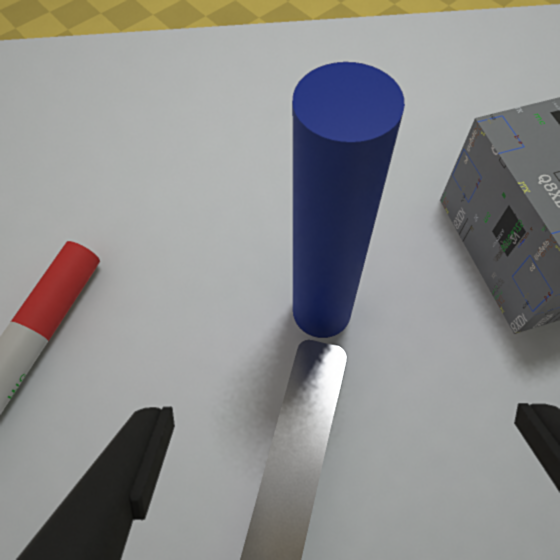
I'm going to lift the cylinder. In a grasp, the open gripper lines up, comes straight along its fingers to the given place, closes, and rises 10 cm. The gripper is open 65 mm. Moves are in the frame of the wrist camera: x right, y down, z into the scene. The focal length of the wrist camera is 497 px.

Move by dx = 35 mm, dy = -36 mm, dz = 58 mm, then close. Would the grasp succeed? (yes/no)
no

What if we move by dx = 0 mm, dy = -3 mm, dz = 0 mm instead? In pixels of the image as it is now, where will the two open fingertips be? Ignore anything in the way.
[174, 399] and [514, 395]

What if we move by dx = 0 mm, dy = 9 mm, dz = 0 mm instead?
[175, 461] and [516, 458]
